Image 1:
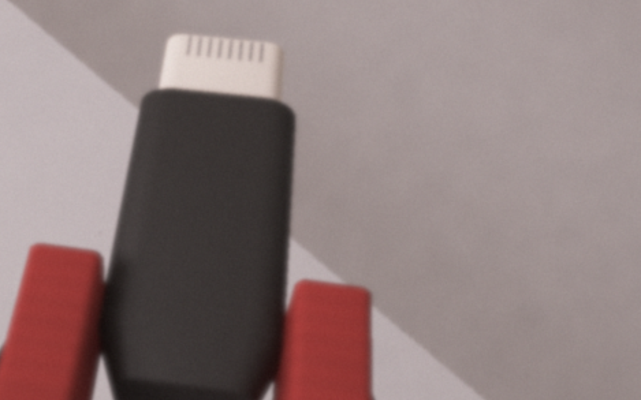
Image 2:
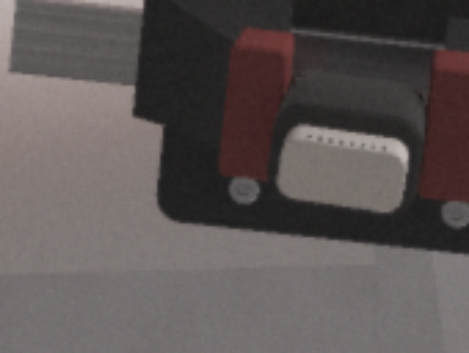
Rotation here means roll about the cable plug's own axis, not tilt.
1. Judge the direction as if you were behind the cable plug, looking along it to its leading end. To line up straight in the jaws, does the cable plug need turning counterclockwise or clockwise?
Clockwise
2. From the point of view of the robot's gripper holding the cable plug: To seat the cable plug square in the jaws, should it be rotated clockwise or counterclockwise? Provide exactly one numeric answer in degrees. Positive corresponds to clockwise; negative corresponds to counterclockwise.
2.1
